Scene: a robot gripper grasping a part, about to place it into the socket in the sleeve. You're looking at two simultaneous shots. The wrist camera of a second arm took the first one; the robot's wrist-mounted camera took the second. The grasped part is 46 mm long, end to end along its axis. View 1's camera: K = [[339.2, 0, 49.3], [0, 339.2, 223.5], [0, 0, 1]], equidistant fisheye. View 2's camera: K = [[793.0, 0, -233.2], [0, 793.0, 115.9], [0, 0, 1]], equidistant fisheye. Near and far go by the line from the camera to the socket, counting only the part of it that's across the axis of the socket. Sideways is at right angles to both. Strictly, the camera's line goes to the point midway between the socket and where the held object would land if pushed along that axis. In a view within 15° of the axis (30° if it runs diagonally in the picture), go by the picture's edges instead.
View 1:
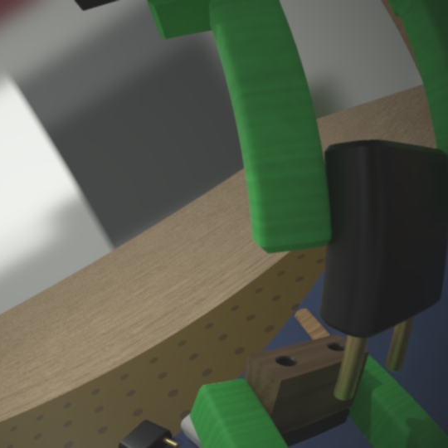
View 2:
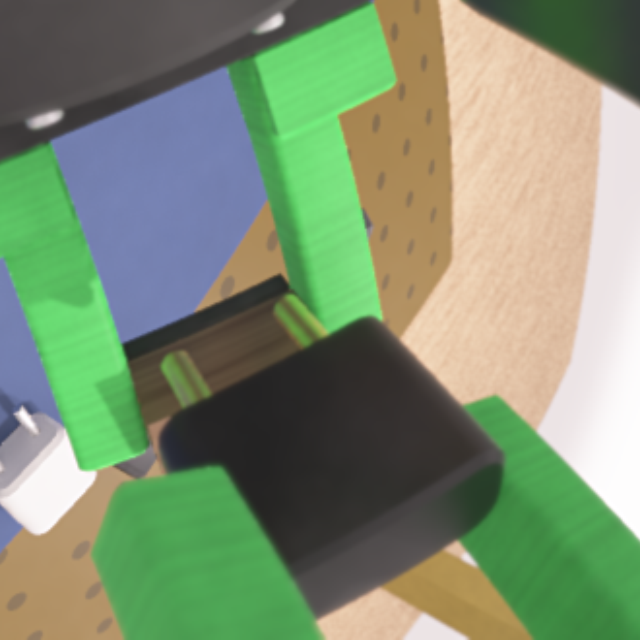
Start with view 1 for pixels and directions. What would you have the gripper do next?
Swing the part's back end 2° to the right and 3° away from the viewer, pivoting on its tip. Shift the part 1.62 cm to the left and 1.09 cm away from the viewer. Then push it straight in.
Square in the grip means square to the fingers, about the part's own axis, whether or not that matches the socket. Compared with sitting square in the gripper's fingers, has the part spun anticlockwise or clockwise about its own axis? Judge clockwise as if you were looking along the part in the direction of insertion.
anticlockwise
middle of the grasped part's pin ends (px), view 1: [370, 381]
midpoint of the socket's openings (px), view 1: [313, 353]
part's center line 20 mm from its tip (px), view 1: [390, 289]
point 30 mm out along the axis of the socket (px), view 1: [331, 232]
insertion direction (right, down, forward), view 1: [0.00, 1.00, 0.08]
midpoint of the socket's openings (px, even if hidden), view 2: [248, 414]
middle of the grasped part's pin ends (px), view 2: [230, 333]
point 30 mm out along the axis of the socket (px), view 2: [315, 550]
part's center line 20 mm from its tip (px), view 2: [288, 415]
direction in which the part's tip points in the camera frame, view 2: [0.09, -0.31, 0.95]
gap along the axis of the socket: 0.11 cm
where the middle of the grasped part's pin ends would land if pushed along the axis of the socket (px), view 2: [228, 329]
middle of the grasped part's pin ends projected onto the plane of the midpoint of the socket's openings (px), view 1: [368, 386]
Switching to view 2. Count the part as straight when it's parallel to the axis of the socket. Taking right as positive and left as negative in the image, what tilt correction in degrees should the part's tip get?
4°
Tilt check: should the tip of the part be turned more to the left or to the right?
right
